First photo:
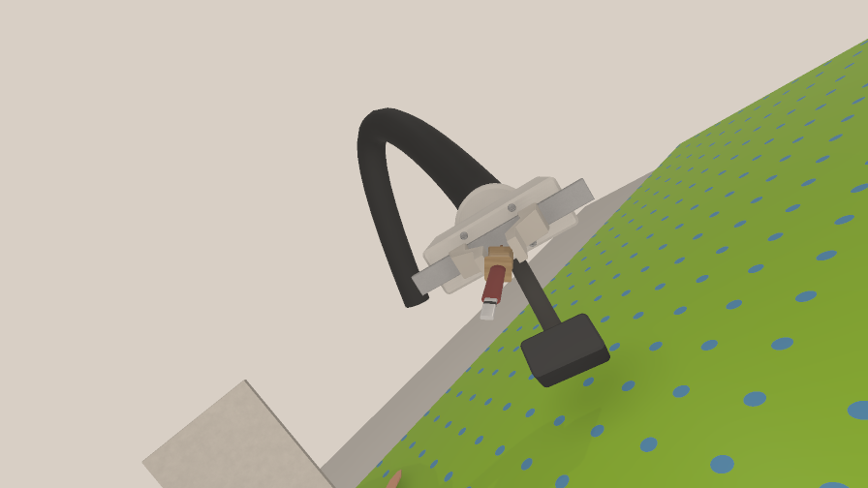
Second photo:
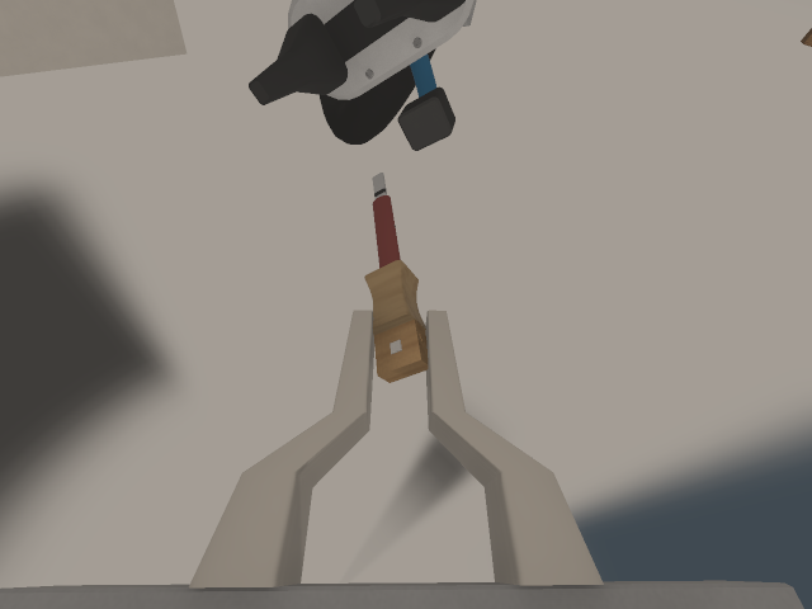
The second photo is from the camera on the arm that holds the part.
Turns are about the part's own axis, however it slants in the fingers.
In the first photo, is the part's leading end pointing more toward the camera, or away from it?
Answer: Toward
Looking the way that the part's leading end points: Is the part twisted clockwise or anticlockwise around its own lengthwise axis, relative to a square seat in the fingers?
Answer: Anticlockwise
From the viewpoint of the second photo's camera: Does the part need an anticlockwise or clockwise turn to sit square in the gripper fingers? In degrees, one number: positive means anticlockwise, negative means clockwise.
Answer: -29.8
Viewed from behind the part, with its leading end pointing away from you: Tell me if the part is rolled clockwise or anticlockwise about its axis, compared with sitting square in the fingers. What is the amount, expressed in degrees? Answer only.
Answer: Anticlockwise, 29.8 degrees
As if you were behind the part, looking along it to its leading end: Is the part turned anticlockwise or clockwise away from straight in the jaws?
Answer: Anticlockwise
